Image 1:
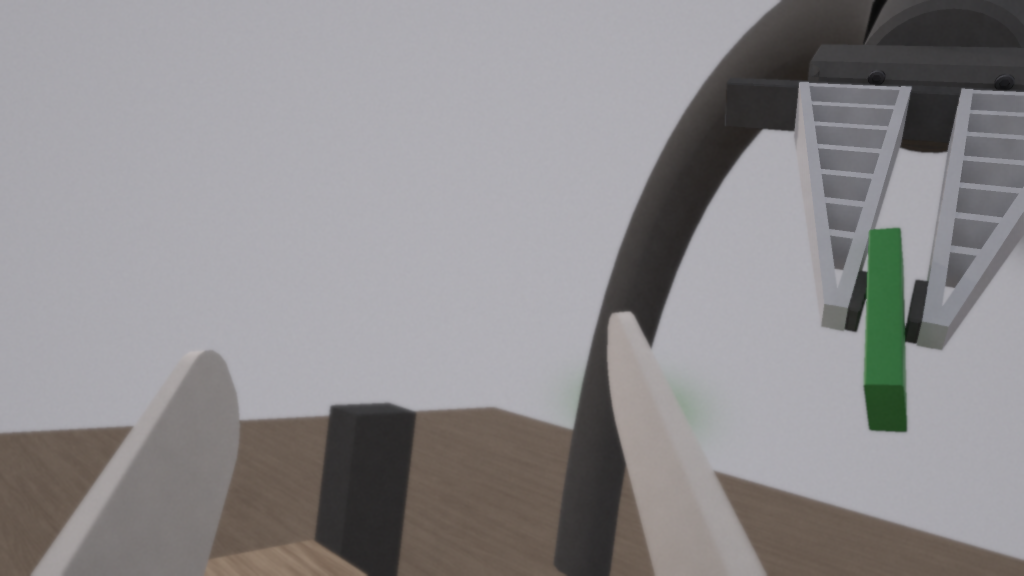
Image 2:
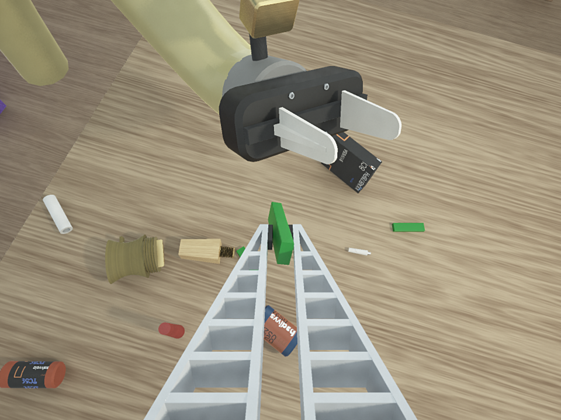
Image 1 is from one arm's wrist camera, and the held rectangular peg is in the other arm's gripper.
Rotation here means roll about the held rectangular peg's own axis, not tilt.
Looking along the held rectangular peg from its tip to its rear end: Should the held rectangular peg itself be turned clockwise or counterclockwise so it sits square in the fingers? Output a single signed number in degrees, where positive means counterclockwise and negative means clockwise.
-11
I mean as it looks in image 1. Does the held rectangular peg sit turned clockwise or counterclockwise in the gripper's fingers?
Counterclockwise
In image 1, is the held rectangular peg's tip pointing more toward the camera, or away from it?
Toward
